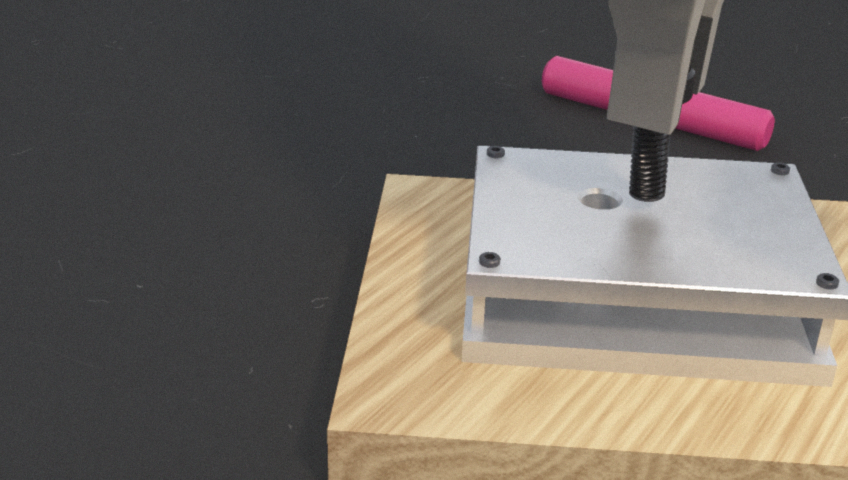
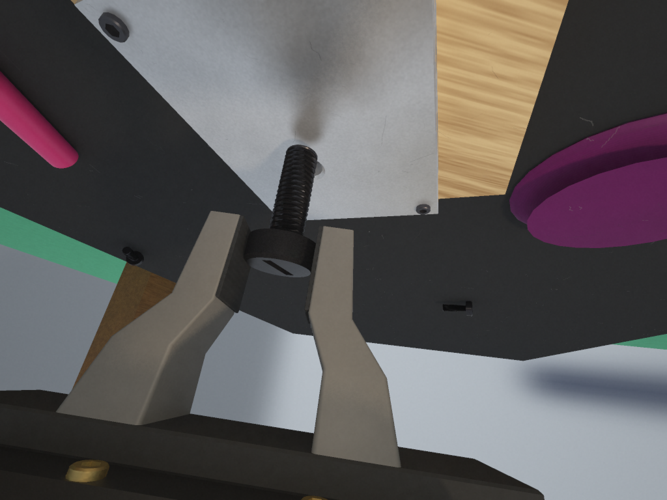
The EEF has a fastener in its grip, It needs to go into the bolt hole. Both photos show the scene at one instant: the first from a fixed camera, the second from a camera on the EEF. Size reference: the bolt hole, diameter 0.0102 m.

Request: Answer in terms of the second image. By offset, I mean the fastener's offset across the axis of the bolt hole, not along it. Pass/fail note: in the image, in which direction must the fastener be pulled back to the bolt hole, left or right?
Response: Right

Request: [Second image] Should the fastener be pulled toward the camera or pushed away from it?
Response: pushed

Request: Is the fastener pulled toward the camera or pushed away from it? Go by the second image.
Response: pulled

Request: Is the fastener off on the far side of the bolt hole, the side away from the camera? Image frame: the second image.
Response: No

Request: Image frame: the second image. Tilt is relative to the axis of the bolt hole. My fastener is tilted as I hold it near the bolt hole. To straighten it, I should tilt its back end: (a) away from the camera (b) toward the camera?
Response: b

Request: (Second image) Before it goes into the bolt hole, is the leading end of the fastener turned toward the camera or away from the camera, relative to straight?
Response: toward
